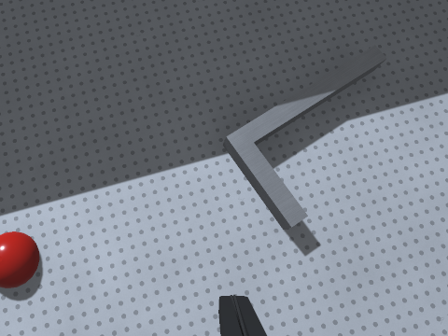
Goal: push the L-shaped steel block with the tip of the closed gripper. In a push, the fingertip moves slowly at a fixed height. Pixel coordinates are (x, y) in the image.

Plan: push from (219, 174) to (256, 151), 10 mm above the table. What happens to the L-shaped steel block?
It slides along with almost no turn.
